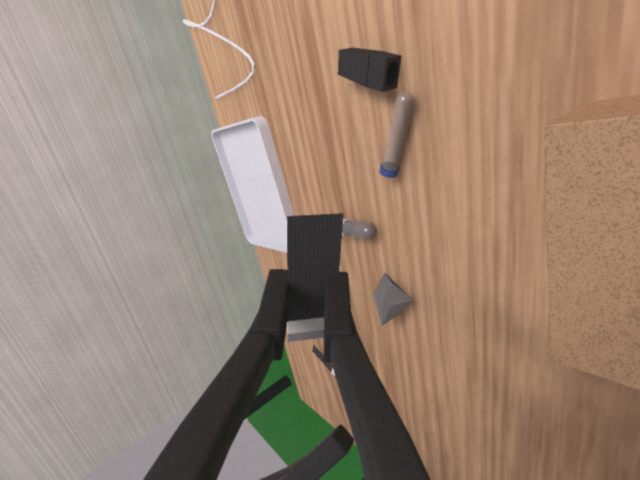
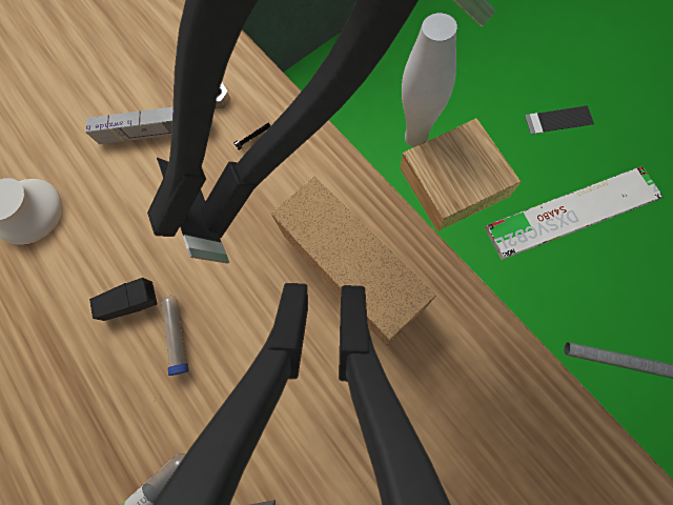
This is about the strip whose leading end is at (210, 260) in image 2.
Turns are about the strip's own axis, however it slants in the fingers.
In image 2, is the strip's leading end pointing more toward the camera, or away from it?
toward
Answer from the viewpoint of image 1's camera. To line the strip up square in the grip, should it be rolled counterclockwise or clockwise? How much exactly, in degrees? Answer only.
14° clockwise
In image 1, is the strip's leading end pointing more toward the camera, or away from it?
away
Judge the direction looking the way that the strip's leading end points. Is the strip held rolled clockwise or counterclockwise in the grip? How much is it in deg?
14° counterclockwise
